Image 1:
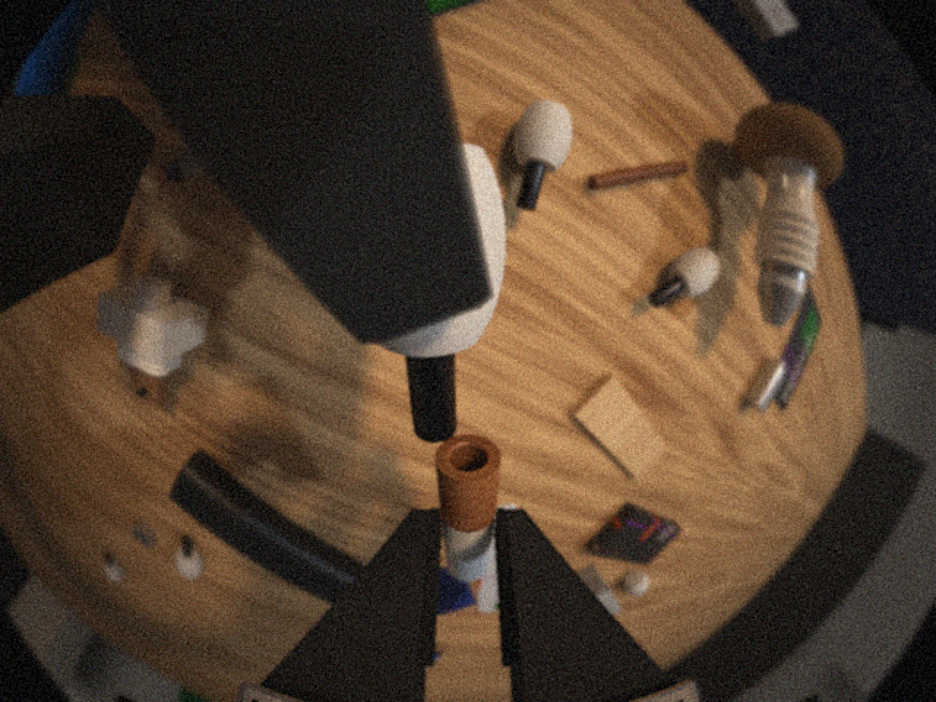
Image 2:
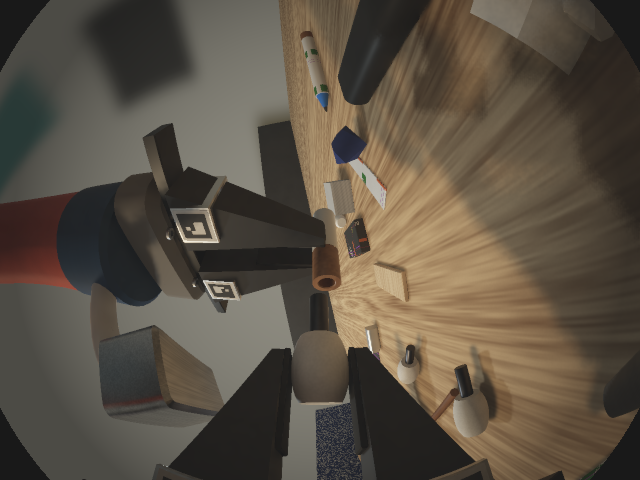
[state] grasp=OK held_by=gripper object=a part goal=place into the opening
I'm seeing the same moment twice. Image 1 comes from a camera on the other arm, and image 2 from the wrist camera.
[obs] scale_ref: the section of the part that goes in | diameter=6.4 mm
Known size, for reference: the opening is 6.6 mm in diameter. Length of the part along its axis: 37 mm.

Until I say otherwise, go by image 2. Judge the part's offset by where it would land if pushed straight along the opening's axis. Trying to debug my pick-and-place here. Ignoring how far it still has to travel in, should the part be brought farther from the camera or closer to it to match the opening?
Farther
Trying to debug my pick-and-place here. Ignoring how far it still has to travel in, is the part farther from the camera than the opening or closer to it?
Closer
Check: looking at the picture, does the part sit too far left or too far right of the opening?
Too far left
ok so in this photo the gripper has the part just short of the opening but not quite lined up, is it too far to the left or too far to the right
too far to the left
